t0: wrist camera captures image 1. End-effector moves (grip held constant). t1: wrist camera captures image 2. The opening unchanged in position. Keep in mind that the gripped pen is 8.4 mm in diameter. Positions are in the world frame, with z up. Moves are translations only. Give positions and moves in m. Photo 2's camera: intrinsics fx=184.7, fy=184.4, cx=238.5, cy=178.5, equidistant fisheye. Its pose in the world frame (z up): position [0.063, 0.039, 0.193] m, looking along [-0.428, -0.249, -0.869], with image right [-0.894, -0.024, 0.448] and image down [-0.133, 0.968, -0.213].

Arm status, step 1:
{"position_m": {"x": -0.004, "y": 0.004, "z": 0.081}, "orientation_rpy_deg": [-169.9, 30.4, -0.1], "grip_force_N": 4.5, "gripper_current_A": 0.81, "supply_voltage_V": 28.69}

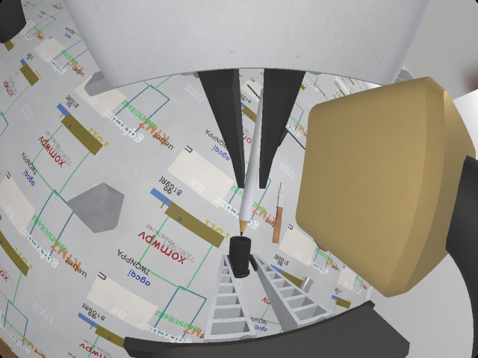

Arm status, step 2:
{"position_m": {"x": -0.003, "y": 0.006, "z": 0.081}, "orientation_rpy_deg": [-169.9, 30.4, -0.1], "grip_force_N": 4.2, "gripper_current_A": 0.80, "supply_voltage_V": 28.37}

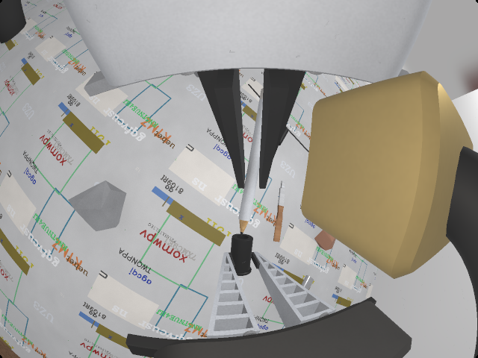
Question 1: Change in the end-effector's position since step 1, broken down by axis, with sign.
{"x": 0.001, "y": 0.002, "z": 0.000}
